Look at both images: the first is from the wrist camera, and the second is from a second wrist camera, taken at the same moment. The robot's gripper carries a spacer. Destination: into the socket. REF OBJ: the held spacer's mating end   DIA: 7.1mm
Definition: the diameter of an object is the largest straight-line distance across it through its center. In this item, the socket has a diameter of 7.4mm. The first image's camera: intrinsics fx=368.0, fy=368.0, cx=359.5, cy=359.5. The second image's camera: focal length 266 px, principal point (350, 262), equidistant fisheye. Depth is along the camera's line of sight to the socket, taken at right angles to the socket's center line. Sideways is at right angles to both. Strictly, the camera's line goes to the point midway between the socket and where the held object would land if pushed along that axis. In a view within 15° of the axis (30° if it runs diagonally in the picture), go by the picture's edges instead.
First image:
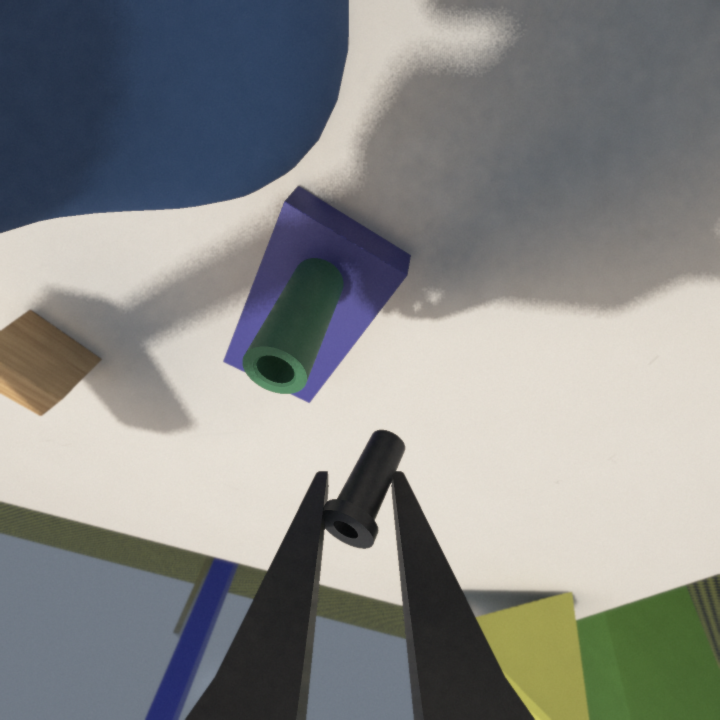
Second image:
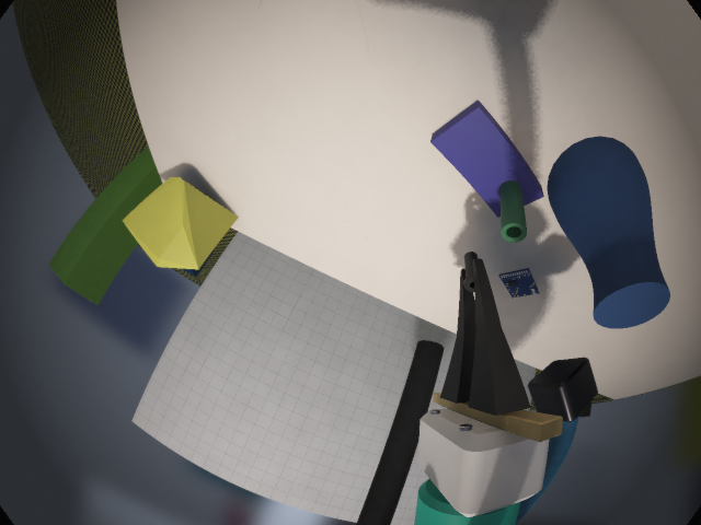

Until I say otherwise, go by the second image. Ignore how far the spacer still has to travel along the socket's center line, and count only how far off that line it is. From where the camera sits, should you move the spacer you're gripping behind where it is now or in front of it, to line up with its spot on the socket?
In front
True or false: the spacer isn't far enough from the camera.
False
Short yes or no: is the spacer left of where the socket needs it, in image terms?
Yes
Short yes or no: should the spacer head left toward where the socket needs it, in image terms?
No
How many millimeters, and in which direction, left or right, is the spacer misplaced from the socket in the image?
21.0 mm, left
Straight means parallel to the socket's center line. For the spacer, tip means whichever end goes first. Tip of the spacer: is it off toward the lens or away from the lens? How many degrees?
Away from the lens, 10°
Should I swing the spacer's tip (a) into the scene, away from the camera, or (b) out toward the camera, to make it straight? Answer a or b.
b
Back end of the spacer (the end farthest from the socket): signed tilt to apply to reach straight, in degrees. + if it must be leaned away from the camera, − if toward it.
10°
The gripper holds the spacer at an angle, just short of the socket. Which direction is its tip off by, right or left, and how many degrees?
Left, 11 degrees
